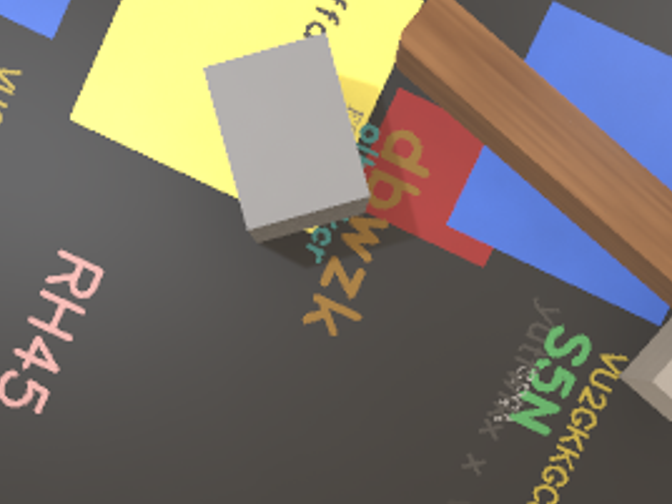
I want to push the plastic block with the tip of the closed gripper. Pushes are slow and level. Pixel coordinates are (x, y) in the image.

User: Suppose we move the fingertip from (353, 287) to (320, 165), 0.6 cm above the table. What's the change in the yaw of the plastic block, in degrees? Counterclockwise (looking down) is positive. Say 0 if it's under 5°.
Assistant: 14

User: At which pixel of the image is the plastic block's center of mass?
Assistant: (289, 145)

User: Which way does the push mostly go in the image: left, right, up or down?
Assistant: up
